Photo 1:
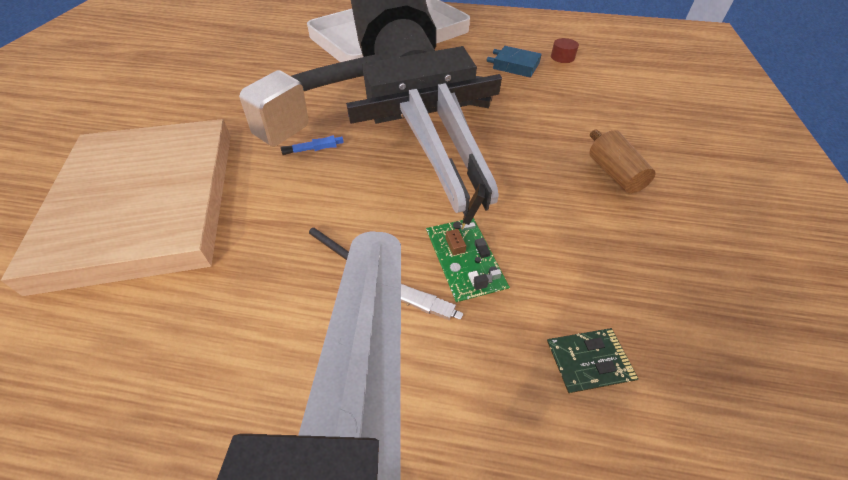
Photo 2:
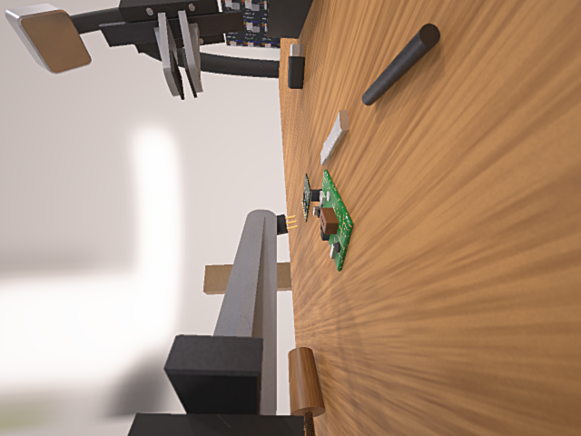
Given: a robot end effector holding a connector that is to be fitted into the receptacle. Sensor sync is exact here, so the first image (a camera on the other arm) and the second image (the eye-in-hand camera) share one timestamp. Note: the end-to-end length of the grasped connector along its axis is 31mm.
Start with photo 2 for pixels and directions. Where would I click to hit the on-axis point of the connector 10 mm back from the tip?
[281, 224]
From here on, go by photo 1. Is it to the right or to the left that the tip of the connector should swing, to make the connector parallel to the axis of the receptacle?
right
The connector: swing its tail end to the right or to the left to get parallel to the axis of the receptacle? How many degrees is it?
left, 17°
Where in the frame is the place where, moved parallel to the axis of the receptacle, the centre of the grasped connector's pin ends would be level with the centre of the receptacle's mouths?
[460, 240]
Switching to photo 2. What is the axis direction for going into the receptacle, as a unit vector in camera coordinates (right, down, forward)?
[0.99, -0.02, 0.11]
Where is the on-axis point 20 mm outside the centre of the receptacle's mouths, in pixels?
[290, 221]
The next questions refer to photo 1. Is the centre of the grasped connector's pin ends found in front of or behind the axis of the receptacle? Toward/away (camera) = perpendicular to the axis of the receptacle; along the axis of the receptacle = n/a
in front
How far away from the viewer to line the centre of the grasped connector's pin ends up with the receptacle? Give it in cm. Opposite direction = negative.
+0.18
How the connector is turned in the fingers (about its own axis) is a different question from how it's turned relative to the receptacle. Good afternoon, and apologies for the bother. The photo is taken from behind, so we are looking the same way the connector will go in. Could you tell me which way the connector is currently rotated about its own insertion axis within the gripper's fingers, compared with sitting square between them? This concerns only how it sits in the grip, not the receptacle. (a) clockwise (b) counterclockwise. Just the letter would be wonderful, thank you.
a
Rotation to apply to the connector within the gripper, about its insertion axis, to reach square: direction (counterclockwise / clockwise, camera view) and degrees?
counterclockwise, 30°
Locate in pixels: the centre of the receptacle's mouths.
[456, 238]
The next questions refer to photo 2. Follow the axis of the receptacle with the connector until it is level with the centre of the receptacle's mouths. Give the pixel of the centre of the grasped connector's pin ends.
[321, 220]
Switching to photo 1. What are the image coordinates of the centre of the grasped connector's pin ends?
[462, 225]
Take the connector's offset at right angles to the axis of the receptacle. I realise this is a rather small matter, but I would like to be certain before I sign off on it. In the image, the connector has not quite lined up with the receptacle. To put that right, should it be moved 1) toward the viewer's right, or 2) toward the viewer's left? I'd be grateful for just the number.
2
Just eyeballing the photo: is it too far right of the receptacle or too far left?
It's too far right.
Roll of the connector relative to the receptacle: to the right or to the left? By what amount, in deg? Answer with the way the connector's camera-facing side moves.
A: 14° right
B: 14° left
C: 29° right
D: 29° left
D
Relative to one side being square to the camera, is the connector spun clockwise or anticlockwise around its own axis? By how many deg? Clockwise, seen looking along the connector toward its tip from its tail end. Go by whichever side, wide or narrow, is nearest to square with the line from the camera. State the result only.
anticlockwise, 12°
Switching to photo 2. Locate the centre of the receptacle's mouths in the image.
[322, 220]
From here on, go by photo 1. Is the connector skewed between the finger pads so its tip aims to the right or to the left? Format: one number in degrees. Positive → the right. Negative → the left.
-19
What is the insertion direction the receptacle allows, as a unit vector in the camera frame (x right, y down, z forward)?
[-0.01, 0.64, 0.77]
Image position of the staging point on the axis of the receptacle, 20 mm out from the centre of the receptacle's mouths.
[458, 217]
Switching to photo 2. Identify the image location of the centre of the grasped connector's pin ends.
[296, 221]
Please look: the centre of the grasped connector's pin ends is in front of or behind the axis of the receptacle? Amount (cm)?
behind, 0.39 cm
